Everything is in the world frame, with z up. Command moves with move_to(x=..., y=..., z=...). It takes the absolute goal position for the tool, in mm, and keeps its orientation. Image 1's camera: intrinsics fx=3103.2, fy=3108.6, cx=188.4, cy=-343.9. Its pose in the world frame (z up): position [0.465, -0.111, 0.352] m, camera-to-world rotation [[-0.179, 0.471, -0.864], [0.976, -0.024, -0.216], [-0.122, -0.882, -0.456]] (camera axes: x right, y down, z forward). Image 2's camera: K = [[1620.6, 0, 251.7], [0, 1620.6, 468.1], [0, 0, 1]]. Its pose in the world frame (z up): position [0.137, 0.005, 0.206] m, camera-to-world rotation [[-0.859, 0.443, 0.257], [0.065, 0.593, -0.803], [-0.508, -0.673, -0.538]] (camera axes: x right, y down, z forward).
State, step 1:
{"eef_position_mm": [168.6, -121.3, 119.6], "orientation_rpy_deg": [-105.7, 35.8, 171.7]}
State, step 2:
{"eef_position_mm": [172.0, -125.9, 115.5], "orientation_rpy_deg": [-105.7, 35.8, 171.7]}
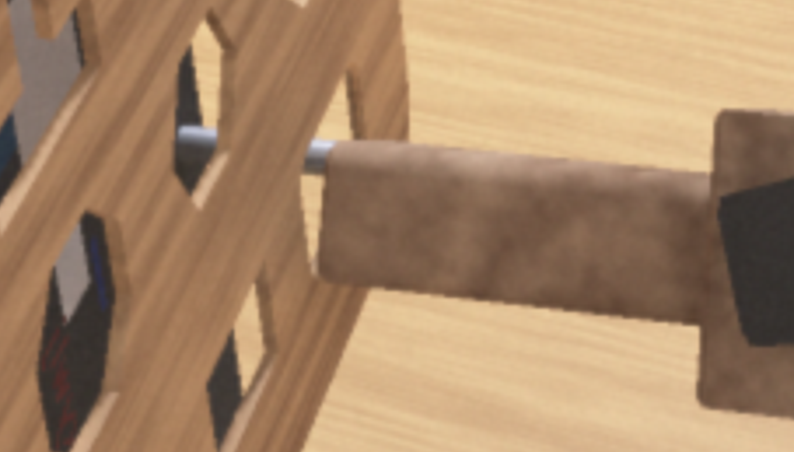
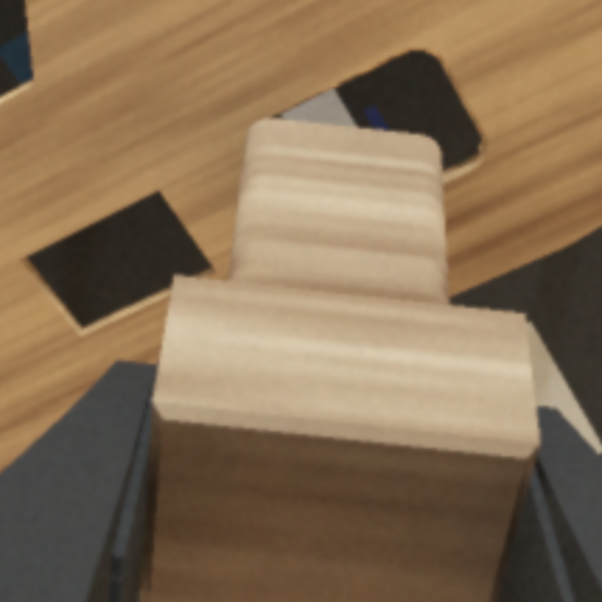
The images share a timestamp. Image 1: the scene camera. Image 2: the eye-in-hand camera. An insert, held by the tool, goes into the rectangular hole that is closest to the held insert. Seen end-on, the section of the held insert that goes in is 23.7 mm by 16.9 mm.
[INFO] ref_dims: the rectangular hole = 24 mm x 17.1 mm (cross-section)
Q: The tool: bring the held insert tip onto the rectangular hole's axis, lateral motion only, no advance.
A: move_to(x=166.5, y=-125.1, z=117.0)

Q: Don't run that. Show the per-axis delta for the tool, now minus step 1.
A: [3.4, -4.6, -4.1]
